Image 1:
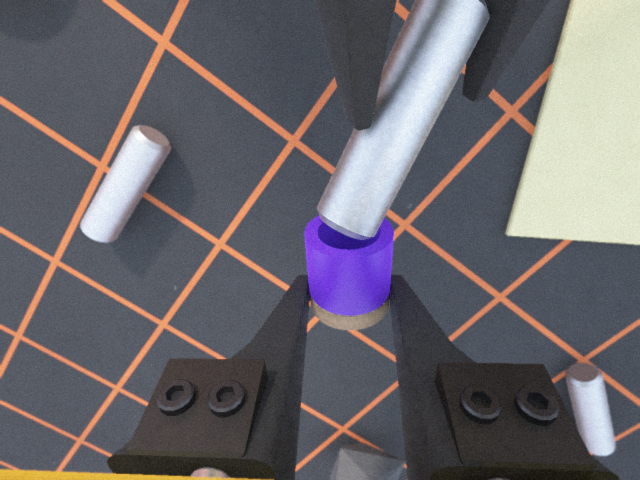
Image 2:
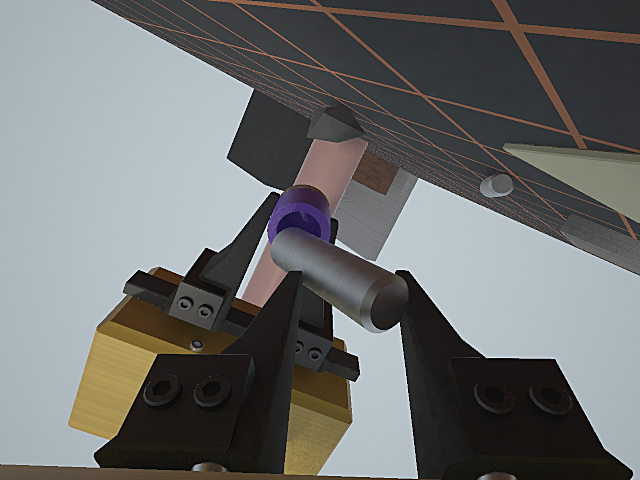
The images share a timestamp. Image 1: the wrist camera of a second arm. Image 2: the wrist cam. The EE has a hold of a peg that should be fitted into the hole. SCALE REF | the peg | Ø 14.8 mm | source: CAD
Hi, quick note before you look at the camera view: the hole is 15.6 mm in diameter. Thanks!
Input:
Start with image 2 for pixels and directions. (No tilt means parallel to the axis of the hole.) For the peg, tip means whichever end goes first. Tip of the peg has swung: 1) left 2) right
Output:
1
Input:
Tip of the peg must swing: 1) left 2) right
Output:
2
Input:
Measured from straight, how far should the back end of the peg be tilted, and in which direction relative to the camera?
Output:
14°, away from the camera
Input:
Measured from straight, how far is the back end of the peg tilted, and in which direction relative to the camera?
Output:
14°, toward the camera
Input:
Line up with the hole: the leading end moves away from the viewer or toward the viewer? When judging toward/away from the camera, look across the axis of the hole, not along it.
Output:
toward
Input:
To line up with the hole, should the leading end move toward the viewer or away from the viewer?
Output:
toward
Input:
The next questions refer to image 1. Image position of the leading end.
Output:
x=342, y=227
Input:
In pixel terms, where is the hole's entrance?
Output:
x=348, y=231
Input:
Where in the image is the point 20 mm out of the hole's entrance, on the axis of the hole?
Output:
x=348, y=154
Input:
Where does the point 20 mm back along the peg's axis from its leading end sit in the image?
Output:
x=382, y=147
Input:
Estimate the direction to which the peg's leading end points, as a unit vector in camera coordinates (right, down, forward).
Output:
[-0.42, 0.87, 0.26]
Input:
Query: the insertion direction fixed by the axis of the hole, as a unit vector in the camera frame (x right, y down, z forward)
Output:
[0.05, 0.82, 0.57]
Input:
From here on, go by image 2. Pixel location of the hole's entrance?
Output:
x=298, y=232
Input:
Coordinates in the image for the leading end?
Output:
x=288, y=247
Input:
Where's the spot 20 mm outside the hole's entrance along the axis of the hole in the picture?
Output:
x=293, y=257
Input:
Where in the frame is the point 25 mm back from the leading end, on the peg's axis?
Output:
x=327, y=270
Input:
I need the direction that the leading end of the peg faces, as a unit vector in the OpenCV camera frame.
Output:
[-0.52, -0.25, 0.82]
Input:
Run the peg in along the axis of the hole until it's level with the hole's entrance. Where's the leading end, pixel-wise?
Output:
x=289, y=242
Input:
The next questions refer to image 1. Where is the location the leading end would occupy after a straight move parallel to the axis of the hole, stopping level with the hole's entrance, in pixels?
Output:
x=343, y=242
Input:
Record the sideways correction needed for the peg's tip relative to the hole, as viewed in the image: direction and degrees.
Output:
Right, 27°
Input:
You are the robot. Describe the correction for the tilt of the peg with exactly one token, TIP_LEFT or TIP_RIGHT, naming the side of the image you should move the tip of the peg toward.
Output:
TIP_RIGHT
